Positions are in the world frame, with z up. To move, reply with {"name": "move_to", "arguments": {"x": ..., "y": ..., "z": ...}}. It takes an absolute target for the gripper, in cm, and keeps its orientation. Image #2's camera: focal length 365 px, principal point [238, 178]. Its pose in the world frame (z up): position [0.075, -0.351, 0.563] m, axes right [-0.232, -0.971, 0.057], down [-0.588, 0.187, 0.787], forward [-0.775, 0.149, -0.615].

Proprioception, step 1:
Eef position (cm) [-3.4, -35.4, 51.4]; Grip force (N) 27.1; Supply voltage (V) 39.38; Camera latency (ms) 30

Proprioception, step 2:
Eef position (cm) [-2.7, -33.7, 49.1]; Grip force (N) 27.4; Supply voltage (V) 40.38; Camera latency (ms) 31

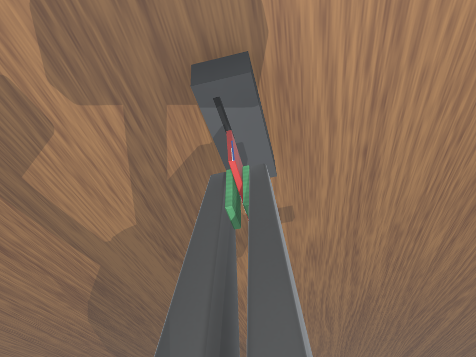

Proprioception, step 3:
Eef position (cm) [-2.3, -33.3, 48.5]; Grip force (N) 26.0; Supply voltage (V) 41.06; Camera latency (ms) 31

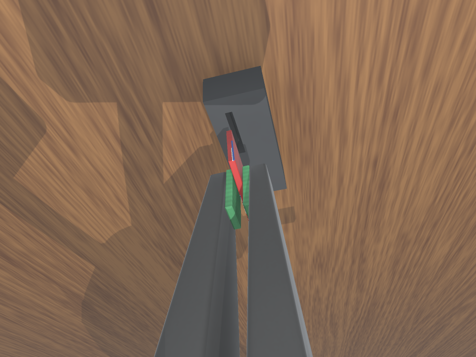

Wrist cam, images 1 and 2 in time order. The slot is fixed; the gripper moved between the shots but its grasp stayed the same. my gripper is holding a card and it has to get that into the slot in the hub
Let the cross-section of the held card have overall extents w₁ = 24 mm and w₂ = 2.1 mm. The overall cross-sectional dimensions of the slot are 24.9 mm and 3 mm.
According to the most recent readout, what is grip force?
26.0 N

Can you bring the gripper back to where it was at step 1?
{"name": "move_to", "arguments": {"x": -3.4, "y": -35.4, "z": 51.4}}
